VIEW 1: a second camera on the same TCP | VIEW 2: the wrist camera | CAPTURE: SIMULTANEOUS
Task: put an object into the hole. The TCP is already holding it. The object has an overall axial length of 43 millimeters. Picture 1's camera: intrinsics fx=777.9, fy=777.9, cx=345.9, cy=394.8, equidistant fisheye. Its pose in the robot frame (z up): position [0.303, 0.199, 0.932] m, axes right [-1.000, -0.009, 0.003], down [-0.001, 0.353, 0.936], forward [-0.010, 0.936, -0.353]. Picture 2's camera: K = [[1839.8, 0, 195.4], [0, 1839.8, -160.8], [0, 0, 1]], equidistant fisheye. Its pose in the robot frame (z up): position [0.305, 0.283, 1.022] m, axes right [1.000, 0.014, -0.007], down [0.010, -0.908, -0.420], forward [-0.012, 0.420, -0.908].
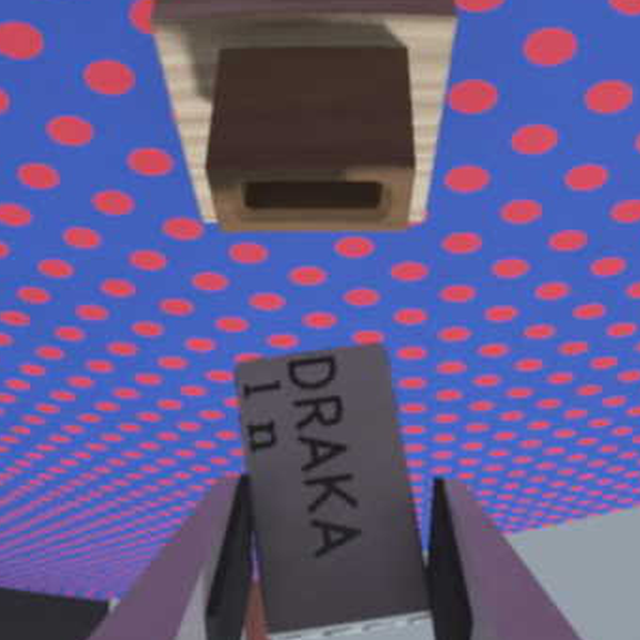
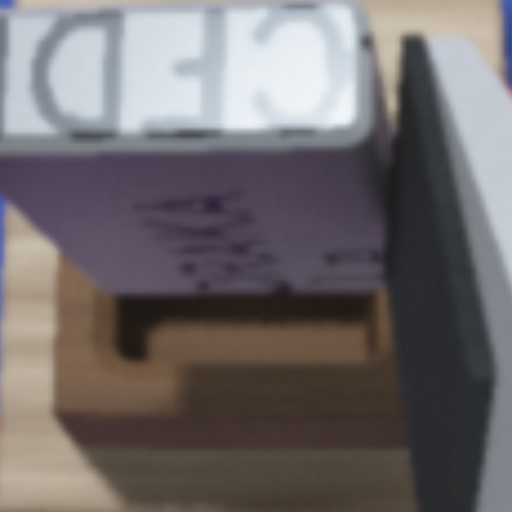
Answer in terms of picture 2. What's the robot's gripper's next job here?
Tilt the object's back end 8° right, pivoting on its leading end. Then guide it straight in.
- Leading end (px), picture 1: (310,359)
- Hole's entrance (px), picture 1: (311,202)
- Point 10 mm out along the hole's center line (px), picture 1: (310,250)
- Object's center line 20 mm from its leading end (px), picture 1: (327,480)
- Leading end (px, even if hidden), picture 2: (250,240)
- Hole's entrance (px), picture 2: (246,311)
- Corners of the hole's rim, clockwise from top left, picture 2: (113,260), (379,262), (381,360), (110,358)
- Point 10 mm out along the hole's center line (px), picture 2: (248,291)
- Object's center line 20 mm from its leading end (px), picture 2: (212,175)
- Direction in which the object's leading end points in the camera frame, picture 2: [0.15, 0.42, 0.89]
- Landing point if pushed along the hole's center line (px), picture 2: (243,310)
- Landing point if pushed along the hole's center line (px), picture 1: (313,202)
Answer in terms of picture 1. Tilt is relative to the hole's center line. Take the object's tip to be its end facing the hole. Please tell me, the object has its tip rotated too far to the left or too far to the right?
Too far to the left.
